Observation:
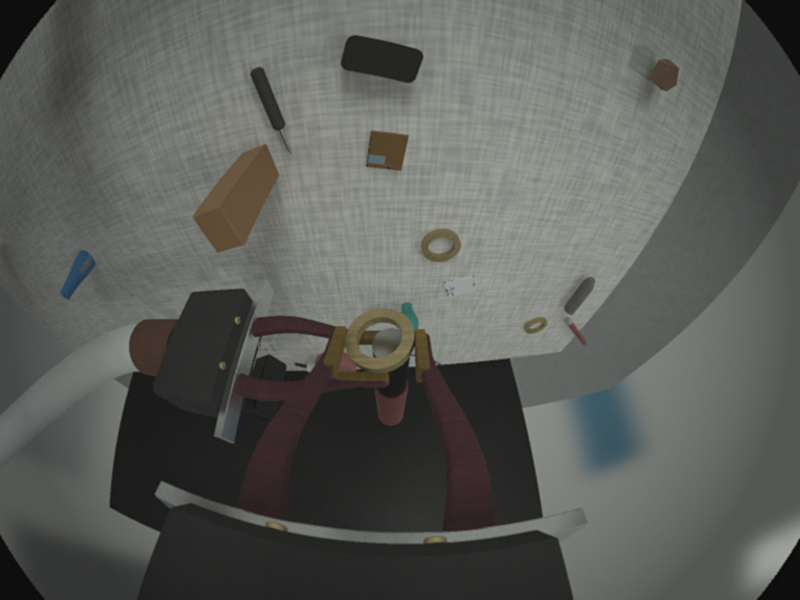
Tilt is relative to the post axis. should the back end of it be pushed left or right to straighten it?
right
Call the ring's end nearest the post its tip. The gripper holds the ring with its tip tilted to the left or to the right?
The tip is tilted to the right.
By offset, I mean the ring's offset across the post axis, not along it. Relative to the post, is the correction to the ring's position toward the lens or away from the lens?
Away from the lens
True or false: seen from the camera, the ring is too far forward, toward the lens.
True
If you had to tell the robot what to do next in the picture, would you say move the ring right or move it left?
I'd say move it right.
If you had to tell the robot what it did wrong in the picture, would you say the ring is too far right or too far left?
I'd say it's too far left.
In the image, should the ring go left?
No
